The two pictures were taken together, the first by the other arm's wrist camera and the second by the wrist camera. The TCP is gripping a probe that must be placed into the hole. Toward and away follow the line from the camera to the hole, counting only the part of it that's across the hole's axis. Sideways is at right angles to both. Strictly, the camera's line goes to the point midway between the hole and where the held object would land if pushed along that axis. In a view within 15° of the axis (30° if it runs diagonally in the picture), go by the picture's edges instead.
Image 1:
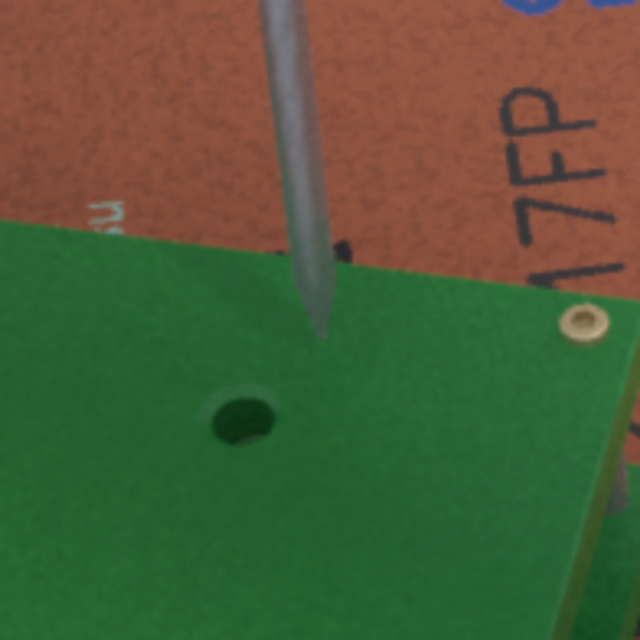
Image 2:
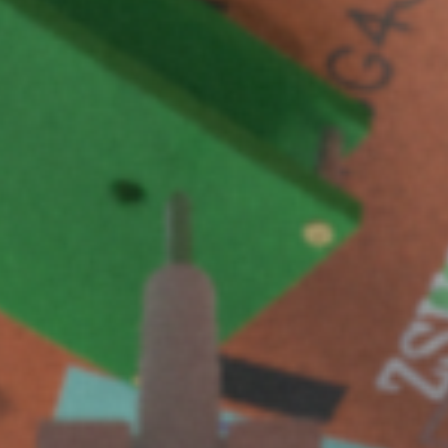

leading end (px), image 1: [322, 339]
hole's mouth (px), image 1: [241, 414]
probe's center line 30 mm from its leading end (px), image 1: [286, 40]
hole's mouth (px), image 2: [126, 195]
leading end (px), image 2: [179, 189]
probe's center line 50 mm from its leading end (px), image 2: [179, 321]
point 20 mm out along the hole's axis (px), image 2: [100, 271]
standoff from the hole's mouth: 1.7 mm
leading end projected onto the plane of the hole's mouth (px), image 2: [180, 182]
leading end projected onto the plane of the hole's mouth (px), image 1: [325, 350]

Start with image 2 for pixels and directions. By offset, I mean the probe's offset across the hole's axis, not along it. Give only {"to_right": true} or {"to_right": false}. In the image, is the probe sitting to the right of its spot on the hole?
{"to_right": true}

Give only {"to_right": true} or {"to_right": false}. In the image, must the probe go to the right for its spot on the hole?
{"to_right": false}

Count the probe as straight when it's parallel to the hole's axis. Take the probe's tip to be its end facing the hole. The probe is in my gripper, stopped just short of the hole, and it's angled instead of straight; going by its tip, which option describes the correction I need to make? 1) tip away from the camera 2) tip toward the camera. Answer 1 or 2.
2

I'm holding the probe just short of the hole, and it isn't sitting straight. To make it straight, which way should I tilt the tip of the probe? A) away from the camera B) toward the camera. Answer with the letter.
B

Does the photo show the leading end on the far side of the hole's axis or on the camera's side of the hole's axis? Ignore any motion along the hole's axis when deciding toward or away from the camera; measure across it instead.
camera's side

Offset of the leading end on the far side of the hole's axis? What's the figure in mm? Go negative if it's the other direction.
-7.2

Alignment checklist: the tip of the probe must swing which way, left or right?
right

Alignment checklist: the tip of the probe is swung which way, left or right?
left

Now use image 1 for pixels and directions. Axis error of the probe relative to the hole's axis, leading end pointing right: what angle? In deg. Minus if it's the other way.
-9.3

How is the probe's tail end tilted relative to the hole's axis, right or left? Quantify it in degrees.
right, 9.3°
